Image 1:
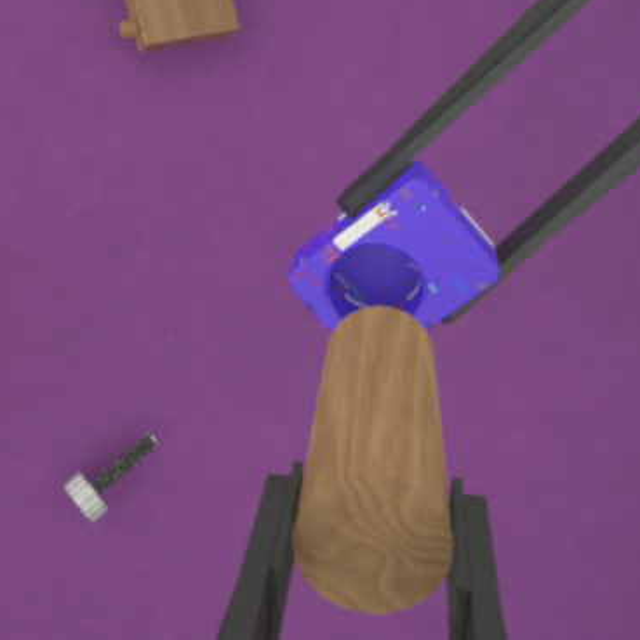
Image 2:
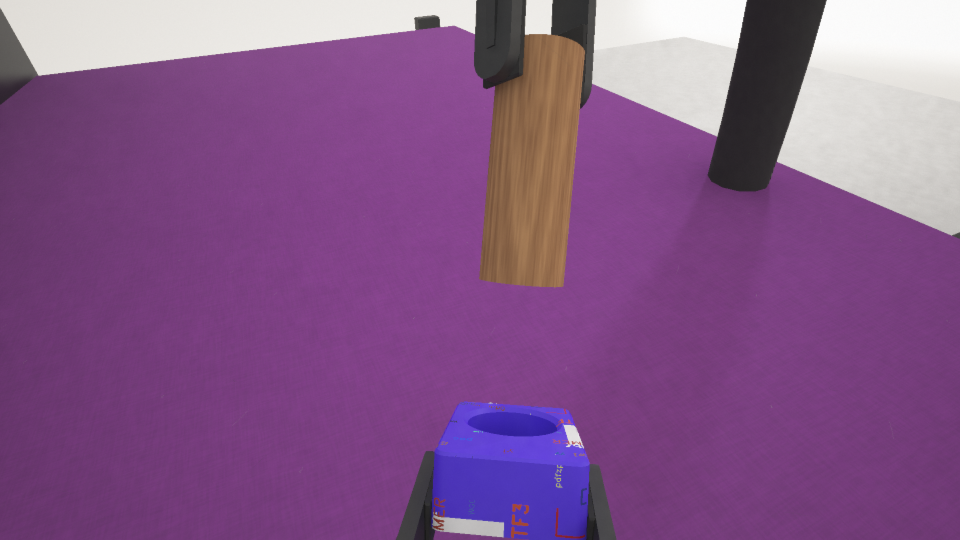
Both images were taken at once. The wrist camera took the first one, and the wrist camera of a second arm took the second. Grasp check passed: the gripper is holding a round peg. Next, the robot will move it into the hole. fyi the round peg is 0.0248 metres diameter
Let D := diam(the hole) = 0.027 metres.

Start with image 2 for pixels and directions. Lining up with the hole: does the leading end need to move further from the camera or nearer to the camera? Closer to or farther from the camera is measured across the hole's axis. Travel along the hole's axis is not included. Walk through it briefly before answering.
Image 2: leading end at (520, 282), hole at (512, 420)
Image 1: leading end at (380, 356), hole at (374, 291)
Let g be the gap along the axis, d the offset away from image 2's camera, and s the offset to the right in image 2
s ≈ 0.6 mm
In image 2 it looks 38.9 mm out along the axis: 0.96 g + 0.28 d = 38.9
In image 1 it looks 2.9 mm across the axis (right is positive): -0.7 d - 0.72 s = 2.9
Solving: g = 41.9 mm, d = -4.8 mm
Final answer: further

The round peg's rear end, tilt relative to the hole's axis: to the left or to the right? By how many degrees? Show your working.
Leading end at (520, 282)
50 mm back along its center line: (535, 110)
If it were straight, that would be at (528, 113)
The difference has a component of 6.7 px to the right
At about 3.43 px/mm, that's 6.7 / 3.43 = 2.0 mm
Its rear end leans asin(2.0 / 50) = 2° that way, so its leading end points to the left
Final answer: 2° right

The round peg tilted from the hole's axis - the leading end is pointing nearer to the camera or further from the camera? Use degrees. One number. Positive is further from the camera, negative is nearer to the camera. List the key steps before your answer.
If it were straight, the round peg would be seen about 90° from end-on
It's seen about 86° from end-on
Its rear end leans 90 - 86 = 4° nearer to the camera, so its leading end points further from the camera
Final answer: 4
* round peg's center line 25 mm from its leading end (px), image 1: (378, 410)
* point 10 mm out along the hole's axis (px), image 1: (373, 307)
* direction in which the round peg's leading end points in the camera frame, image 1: [0.08, -0.23, 0.97]
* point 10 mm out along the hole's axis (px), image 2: (513, 387)
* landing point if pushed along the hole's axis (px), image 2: (514, 425)
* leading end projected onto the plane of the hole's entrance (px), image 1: (386, 280)

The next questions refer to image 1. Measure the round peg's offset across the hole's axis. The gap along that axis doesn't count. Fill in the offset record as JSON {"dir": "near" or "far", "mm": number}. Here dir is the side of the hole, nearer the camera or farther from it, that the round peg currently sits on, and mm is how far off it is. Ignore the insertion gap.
{"dir": "near", "mm": 3.8}

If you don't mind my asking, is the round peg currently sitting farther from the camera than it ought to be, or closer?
closer

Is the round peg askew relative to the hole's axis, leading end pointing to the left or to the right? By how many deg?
1° left

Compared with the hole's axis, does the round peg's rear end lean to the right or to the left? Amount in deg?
1° right
